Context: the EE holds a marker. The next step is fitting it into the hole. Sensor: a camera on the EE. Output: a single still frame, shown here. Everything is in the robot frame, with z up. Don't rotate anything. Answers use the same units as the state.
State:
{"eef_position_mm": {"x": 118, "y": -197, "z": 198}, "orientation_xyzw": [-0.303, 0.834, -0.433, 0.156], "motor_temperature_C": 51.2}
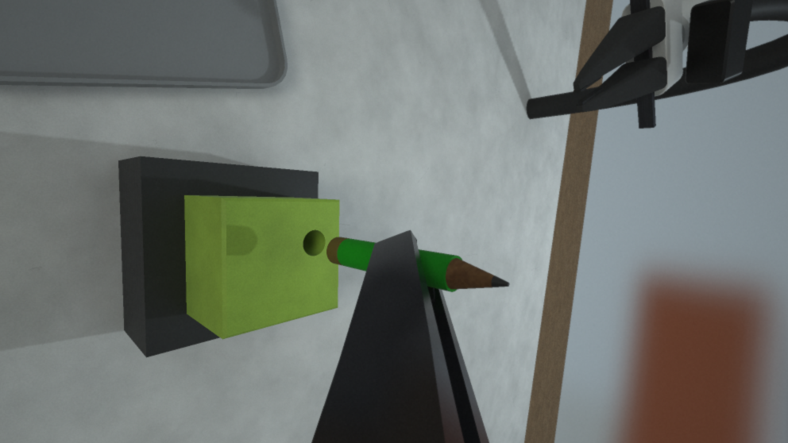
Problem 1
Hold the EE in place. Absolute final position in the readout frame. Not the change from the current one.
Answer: {"x": 118, "y": -197, "z": 198}

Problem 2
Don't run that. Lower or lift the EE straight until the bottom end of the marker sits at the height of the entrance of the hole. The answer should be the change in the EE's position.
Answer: {"x": 0, "y": 0, "z": -30}
